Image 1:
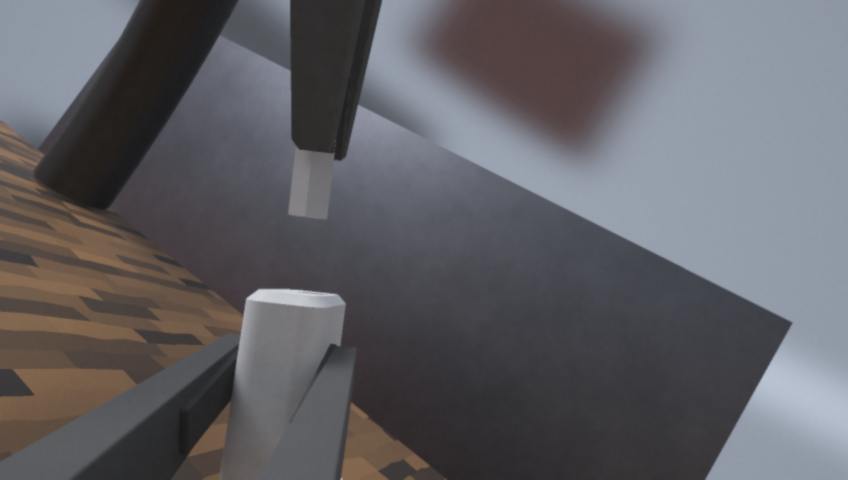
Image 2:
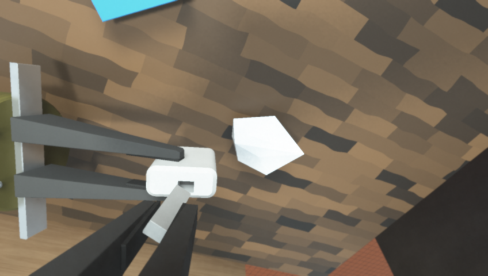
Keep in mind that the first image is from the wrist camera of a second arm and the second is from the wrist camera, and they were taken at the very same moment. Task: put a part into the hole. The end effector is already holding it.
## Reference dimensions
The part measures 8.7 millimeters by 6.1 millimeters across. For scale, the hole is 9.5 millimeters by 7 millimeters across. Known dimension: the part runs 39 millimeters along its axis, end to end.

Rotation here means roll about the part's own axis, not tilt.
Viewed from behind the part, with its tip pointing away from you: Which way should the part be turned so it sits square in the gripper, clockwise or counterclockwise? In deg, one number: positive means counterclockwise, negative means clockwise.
30

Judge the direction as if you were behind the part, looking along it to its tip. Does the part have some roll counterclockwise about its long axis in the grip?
No
